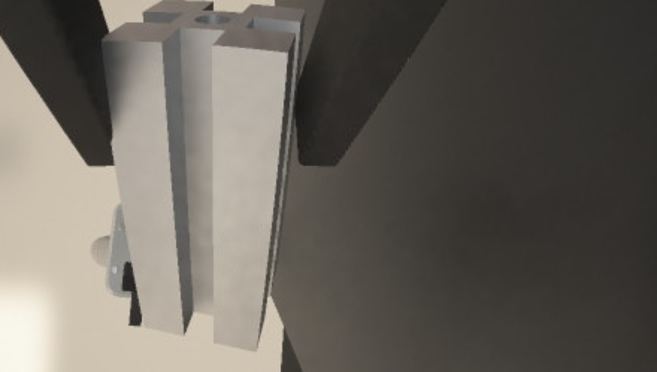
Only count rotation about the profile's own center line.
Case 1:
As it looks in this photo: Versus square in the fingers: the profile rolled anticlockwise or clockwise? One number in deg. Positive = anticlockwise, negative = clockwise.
-15
